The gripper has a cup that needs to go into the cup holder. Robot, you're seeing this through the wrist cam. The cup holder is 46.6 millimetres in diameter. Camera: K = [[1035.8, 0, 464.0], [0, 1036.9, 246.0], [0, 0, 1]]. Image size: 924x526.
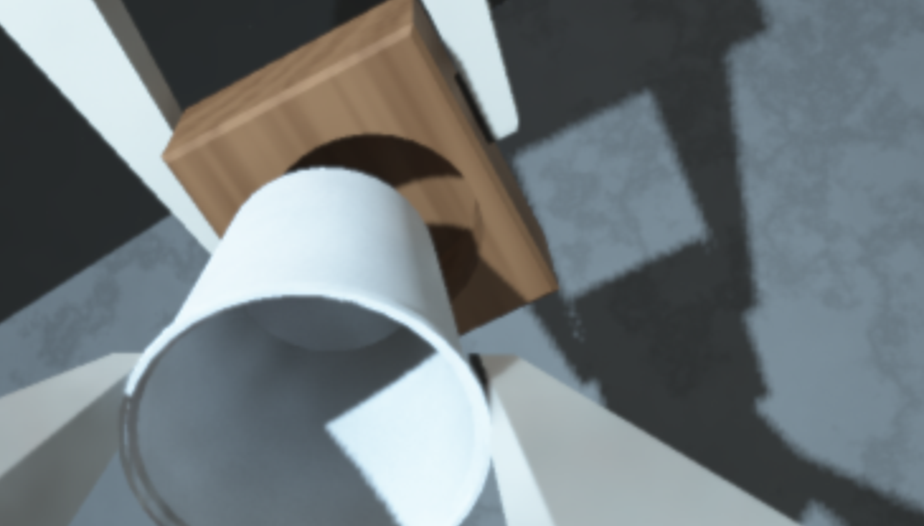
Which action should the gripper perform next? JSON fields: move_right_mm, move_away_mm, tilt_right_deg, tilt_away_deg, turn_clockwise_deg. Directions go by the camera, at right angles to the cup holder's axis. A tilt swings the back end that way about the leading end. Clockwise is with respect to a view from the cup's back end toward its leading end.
{"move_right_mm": 8.5, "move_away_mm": -2.8, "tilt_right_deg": 0, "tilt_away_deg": 0, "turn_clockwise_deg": 0}
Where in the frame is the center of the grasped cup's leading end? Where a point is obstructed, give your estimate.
(330, 264)
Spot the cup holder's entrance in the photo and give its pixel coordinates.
(374, 236)
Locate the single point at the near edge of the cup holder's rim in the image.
(384, 134)
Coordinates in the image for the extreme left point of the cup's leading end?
(224, 255)
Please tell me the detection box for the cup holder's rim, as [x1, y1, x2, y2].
[263, 134, 483, 328]
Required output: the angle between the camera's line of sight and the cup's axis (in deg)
29
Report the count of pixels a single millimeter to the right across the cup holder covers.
4.7
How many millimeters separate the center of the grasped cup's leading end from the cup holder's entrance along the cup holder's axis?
9.0 mm
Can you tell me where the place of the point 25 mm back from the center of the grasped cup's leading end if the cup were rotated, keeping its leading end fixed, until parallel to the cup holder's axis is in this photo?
(322, 329)
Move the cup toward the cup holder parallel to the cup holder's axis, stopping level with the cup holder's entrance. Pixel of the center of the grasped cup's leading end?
(332, 244)
